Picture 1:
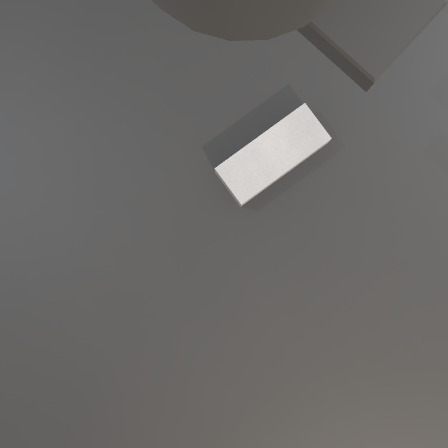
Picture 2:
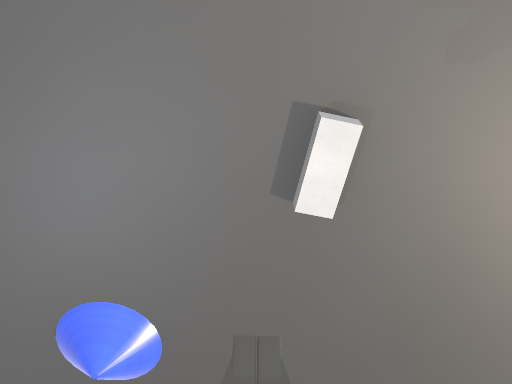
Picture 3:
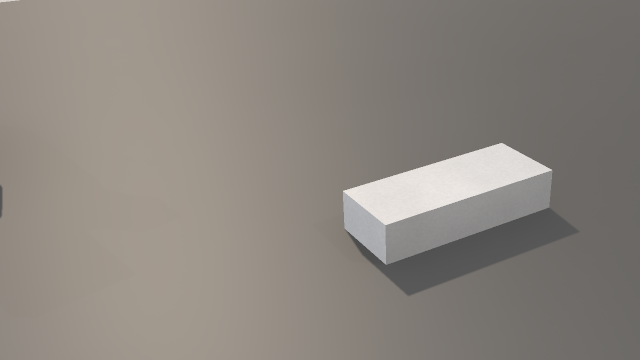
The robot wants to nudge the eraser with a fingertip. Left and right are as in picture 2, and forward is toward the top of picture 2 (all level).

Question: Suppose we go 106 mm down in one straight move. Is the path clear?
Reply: Yes
